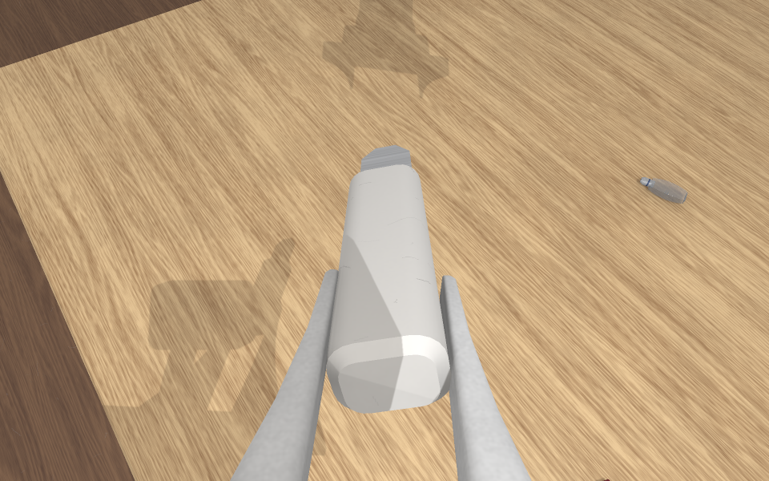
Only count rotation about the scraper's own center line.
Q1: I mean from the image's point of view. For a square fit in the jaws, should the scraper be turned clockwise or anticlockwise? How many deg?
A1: clockwise, 13 deg
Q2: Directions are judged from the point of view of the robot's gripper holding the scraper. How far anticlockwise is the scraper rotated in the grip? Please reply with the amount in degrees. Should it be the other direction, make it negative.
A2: 13
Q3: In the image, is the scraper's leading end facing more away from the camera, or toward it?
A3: away
